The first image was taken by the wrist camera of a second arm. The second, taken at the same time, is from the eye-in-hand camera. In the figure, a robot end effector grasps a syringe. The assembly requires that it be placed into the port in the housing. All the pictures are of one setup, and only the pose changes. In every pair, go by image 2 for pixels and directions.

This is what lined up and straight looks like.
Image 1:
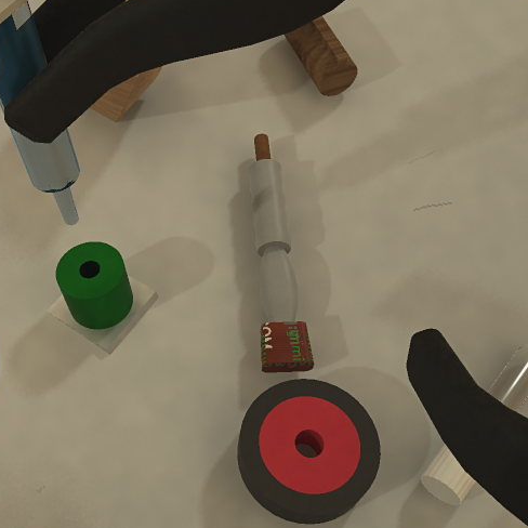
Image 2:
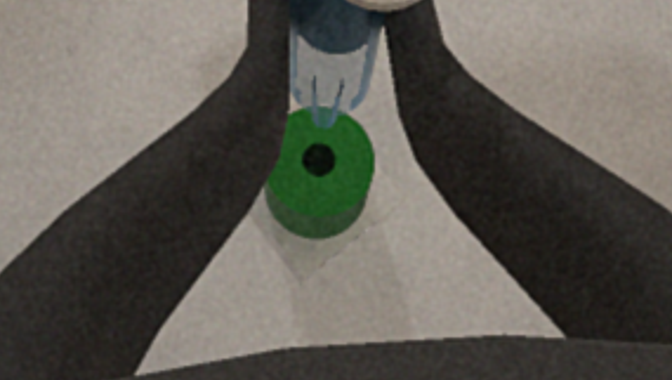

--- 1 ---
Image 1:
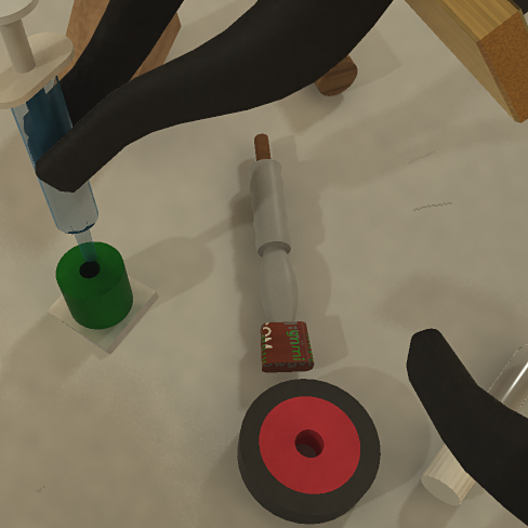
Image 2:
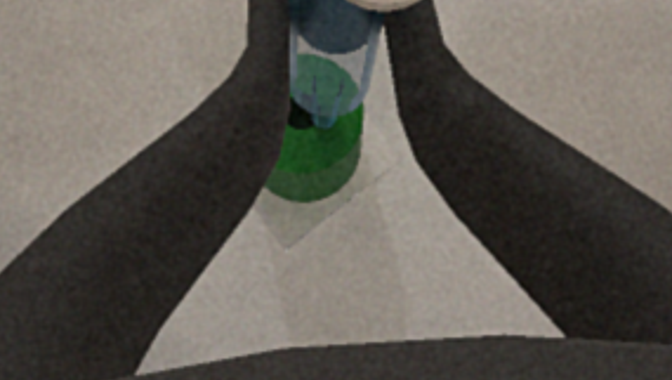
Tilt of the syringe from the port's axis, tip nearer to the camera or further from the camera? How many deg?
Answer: 0 degrees

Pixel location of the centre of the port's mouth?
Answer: (301, 111)

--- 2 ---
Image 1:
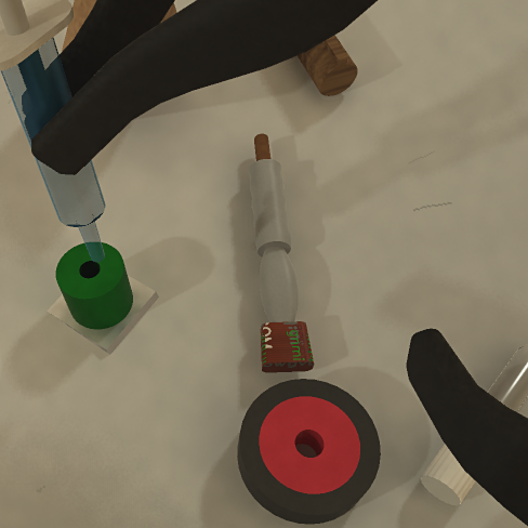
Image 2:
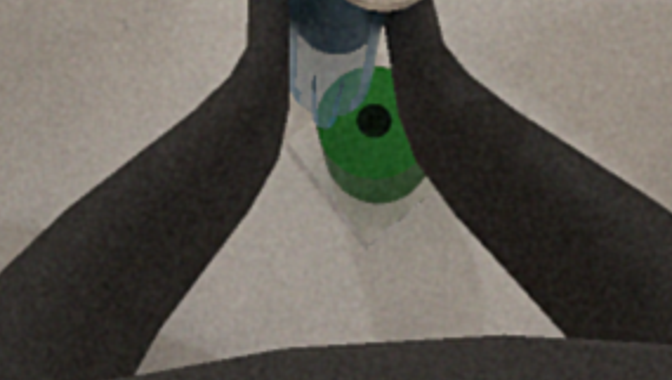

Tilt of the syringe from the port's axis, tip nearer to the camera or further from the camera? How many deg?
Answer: 0 degrees

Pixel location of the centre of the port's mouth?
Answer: (374, 120)

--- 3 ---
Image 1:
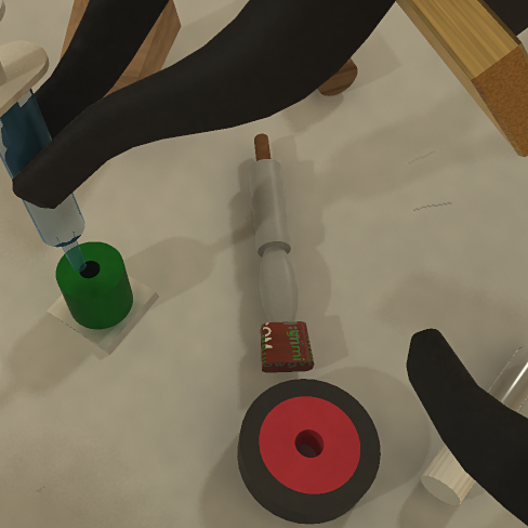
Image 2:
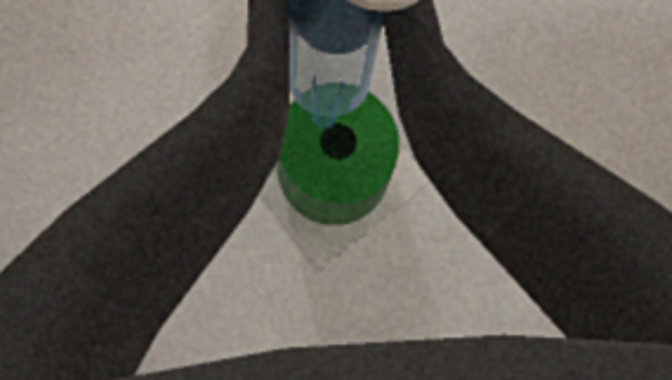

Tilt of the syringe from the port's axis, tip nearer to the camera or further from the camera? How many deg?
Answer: Nearer, 2 degrees

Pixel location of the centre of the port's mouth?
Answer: (338, 141)

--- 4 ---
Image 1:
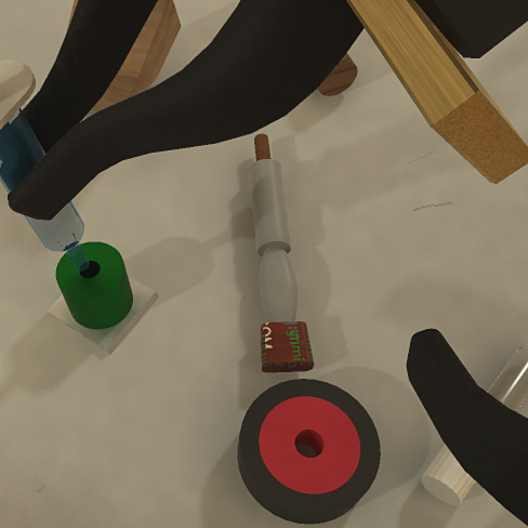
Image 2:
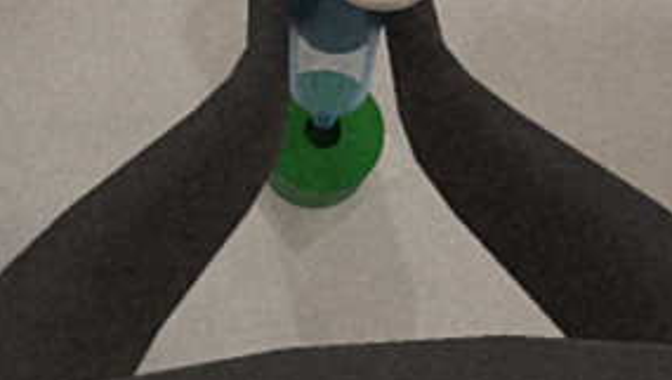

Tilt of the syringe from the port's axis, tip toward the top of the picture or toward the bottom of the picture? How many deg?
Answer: Down, 6 degrees

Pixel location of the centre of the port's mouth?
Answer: (323, 129)

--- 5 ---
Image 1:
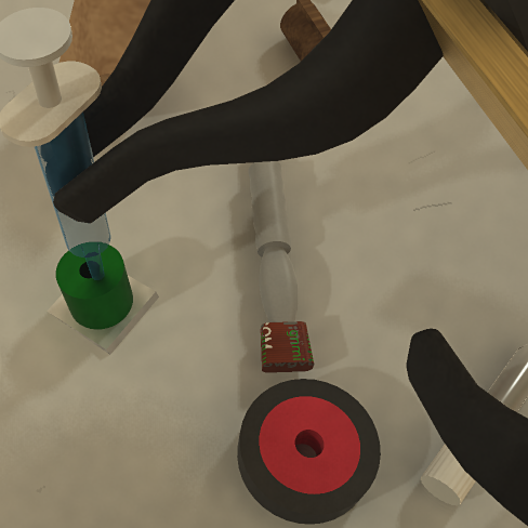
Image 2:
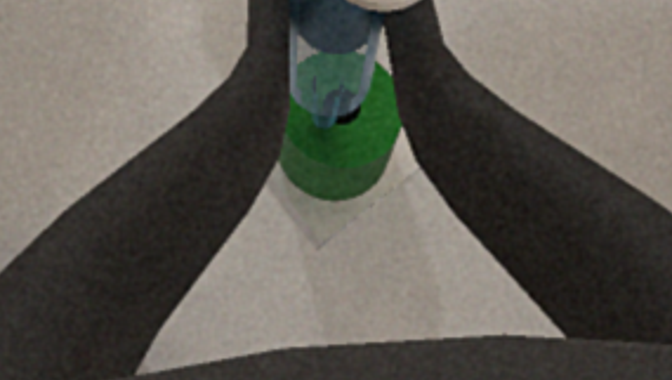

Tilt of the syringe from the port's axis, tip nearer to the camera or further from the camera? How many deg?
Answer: Further, 3 degrees

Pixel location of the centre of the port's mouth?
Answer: (341, 106)
